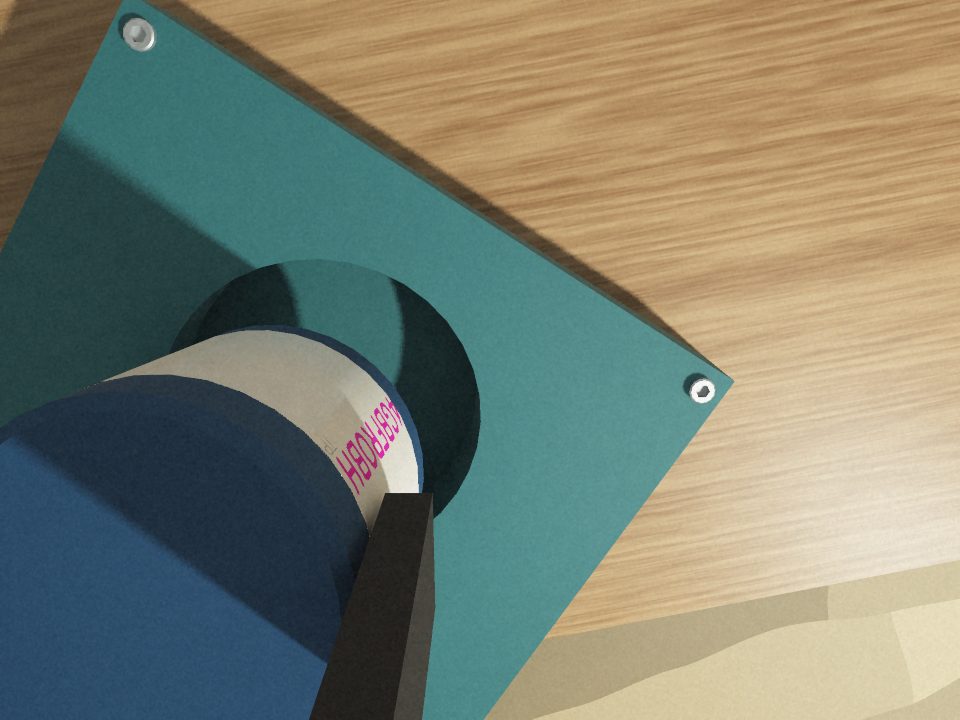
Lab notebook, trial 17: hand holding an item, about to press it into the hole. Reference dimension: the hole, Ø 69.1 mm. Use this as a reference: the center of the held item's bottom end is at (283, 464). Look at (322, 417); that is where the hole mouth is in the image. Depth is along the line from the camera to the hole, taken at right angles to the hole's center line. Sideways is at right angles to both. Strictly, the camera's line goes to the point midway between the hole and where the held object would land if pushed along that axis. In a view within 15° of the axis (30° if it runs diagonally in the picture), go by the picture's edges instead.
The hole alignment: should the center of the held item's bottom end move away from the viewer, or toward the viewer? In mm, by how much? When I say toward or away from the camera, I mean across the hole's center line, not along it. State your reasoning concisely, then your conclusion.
Leading end at (283, 464), hole at (322, 417)
Gap along the axis ≈ 6.6 mm
Pushed straight in, it lands at (289, 452)
Its miss has a component of 45.0 px away from the viewer
Scale that way ≈ 4.28 px/mm
Offset = 45.0 / 4.28 = 10.5 mm
So: toward, 10.5 mm
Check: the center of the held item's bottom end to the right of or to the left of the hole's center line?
left
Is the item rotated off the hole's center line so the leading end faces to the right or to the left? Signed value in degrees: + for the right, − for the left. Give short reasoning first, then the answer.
Leading end at (283, 464)
50 mm back along its center line: (174, 574)
If it were straight, that would be at (218, 599)
The difference has a component of 50.8 px to the left
At about 6.89 px/mm, that's 50.8 / 6.89 = 7.4 mm
Its back end leans asin(7.4 / 50) = 9° that way, so its leading end points to the right
So: 9
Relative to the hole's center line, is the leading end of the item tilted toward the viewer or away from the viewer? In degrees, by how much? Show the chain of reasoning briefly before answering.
If it were straight, the item would be seen about 26° from end-on
It's seen about 26° from end-on
Its back end leans 26 - 26 = 0°
So: 0 degrees
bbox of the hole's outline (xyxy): [159, 260, 479, 558]
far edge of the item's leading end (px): (233, 573)
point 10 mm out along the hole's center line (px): (314, 434)
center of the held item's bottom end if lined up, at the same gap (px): (317, 428)
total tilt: 9 degrees
